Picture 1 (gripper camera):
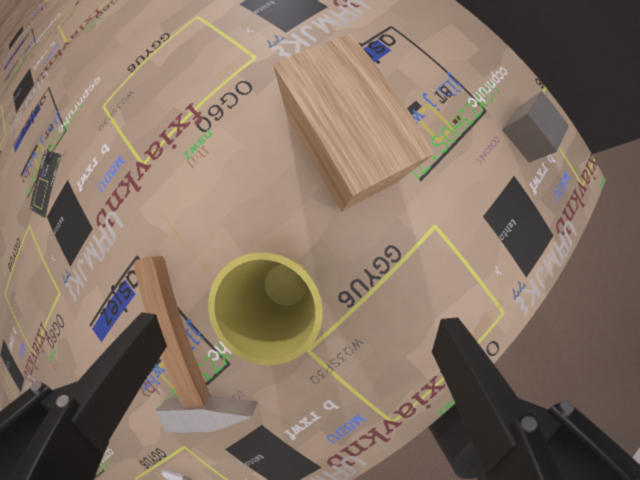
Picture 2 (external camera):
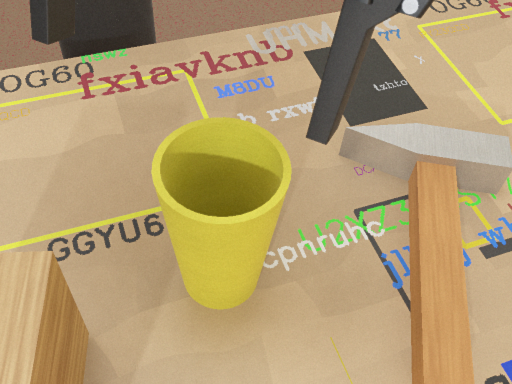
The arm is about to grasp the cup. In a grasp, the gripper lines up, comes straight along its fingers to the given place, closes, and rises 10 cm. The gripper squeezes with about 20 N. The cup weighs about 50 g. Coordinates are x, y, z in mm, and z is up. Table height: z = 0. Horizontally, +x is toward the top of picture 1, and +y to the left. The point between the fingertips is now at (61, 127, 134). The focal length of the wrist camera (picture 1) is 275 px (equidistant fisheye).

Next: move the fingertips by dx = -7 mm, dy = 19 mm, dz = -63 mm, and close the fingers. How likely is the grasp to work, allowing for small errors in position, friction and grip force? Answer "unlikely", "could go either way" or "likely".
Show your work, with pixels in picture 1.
Open fingertips: (189, 310) and (362, 315)
Their height above the table: 71 mm
Way in: clear.
The fingers overlap it by 29 mm from their tips.
Width at the pads: 56 mm
Once gripped, the pads press on it about 15° from head-on.
Weight: about 50 g
Center of mass: (277, 294)
The pads can hold that.
Answer: likely

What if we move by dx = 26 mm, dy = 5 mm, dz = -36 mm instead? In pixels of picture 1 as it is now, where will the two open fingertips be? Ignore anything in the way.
(187, 262) and (401, 263)

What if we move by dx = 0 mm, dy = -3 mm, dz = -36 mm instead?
(202, 312) and (413, 313)

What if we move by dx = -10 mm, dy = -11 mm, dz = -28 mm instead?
(212, 336) and (433, 335)

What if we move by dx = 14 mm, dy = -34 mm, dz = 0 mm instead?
(236, 304) and (507, 296)

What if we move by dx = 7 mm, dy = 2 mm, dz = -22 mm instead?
(180, 304) and (415, 308)

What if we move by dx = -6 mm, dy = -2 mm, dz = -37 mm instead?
(201, 322) and (410, 324)

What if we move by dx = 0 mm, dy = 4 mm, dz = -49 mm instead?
(200, 306) and (394, 309)

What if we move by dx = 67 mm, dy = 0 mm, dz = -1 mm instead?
(161, 165) and (435, 161)
